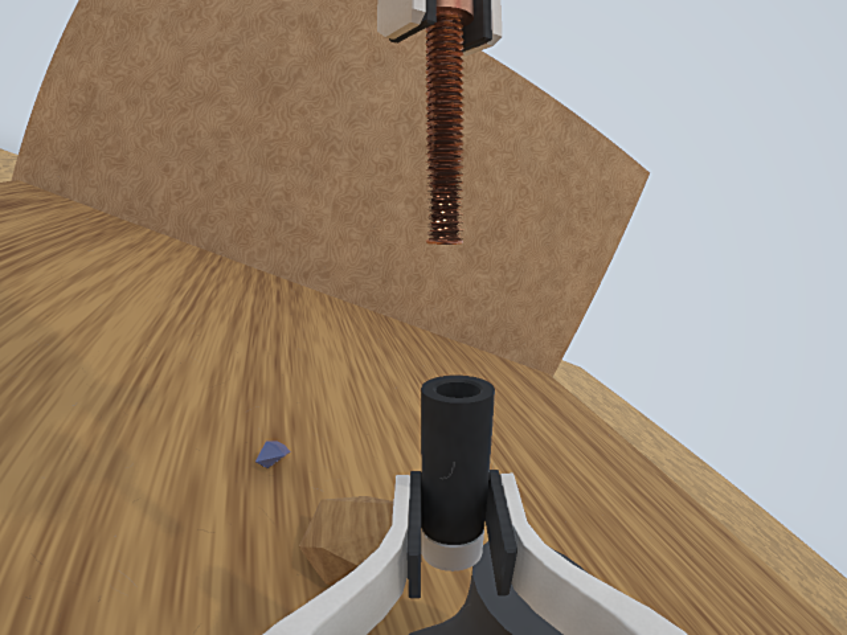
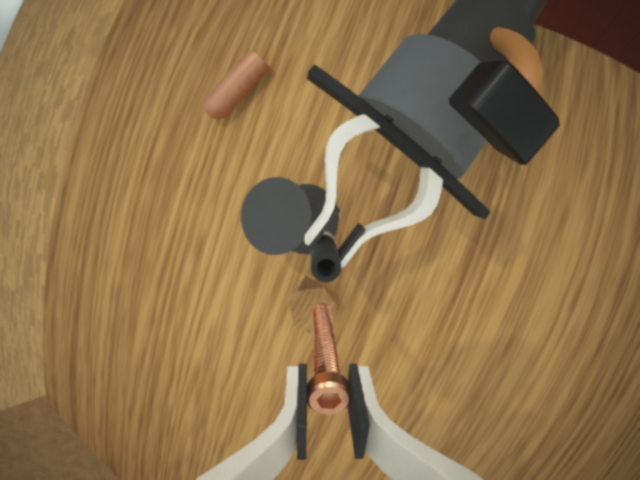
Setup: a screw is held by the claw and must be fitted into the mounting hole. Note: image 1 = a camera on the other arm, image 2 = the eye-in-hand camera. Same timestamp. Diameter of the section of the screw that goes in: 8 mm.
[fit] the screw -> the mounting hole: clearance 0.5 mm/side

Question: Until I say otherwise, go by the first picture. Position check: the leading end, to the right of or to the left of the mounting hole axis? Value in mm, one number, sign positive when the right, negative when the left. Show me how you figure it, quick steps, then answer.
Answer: Leading end at [444, 243], mounting hole at [458, 388]
Gap along the axis ≈ 28.1 mm
Pushed straight in, it lands at [443, 373]
Its miss has a component of 15.2 px to the left
Scale that way ≈ 4.78 px/mm
Offset = 15.2 / 4.78 = 3.2 mm
Final answer: -3.2
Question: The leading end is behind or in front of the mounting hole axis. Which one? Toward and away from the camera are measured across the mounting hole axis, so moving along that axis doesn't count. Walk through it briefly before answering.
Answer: The first picture: leading end at [444, 243], mounting hole at [458, 388]
The second picture: leading end at [321, 311], mounting hole at [326, 268]
Let g be the gap along the axis, d the offset away from the first picture's camera, and s the offset to the right in the first picture
s ≈ -3.2 mm
In the first picture it looks 29.2 mm out along the axis: 0.93 g + 0.38 d + 0.01 s = 29.2
In the second picture it looks -4.2 mm across the axis (right is positive): -0.75 d - 0.67 s = -4.2
Solving: g = 28.0 mm, d = 8.5 mm
Final answer: Behind
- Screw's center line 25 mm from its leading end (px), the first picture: [444, 122]
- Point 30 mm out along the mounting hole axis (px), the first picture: [460, 236]
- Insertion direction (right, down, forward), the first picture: [0.00, 0.97, 0.23]
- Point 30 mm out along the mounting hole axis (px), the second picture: [329, 294]
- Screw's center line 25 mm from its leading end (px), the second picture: [324, 344]
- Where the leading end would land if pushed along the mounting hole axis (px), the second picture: [319, 284]
